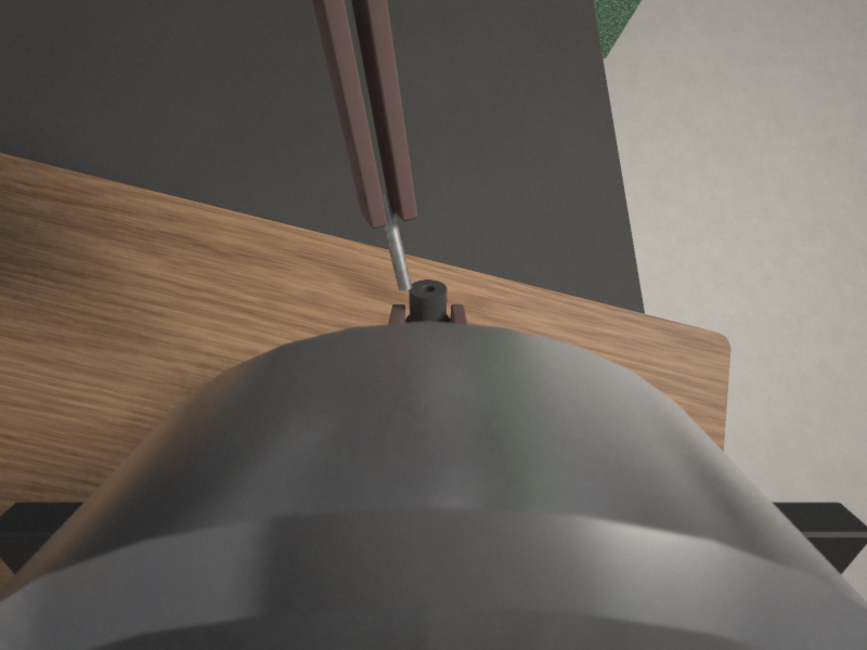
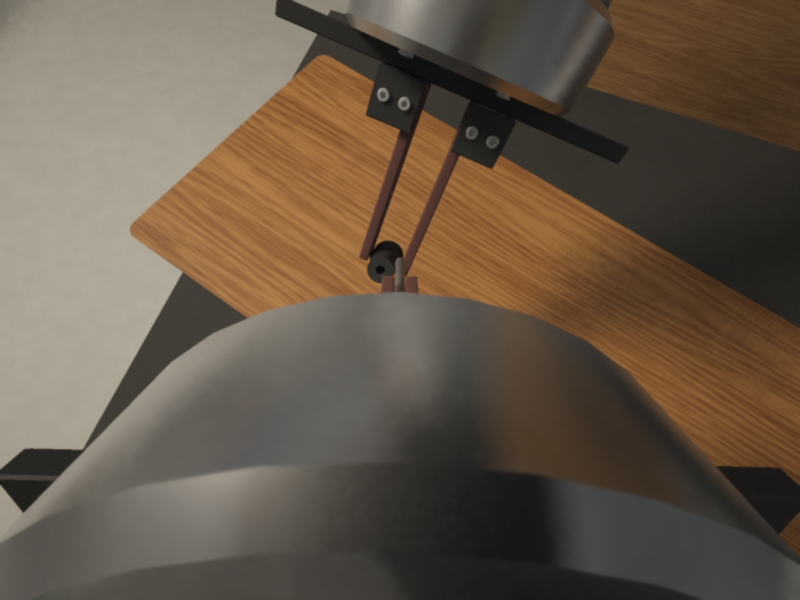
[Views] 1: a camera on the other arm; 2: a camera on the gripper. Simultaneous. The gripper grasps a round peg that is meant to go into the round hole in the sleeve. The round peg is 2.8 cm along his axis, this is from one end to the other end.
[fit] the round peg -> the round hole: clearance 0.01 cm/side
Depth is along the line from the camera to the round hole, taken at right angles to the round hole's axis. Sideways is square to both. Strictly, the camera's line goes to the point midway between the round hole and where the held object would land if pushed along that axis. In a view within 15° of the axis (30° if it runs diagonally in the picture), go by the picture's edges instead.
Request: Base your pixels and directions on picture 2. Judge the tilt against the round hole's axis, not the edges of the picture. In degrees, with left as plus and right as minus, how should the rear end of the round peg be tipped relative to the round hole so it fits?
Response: +12°
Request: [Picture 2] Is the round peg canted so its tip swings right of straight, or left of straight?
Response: Left
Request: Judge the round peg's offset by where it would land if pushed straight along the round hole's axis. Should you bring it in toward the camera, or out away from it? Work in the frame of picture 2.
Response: Out away from it
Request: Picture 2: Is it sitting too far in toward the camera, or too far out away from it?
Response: Too far in toward the camera
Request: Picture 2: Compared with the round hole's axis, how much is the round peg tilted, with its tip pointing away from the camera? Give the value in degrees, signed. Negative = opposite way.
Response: -13
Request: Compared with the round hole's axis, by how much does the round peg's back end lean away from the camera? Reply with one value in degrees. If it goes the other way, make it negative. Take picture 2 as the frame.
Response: 13
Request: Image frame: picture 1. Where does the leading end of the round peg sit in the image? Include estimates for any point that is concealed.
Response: (405, 288)
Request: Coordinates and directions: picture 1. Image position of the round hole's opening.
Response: (428, 288)
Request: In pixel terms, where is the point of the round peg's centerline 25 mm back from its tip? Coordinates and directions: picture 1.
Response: (385, 204)
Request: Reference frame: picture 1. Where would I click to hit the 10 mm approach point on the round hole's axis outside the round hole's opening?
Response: (428, 261)
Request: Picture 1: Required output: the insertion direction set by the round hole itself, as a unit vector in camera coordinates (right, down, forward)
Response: [0.00, 0.82, 0.57]
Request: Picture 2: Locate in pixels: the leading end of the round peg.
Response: (400, 261)
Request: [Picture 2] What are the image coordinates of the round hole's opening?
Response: (380, 270)
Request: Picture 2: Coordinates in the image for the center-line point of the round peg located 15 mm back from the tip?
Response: (399, 283)
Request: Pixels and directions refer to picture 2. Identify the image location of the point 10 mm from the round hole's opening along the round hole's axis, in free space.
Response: (376, 278)
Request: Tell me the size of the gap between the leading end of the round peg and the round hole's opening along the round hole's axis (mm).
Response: 5.5 mm
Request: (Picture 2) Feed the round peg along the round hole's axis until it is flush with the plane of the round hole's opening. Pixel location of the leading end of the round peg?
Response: (402, 257)
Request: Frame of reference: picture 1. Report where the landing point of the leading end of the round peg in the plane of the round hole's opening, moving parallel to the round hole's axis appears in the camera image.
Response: (405, 304)
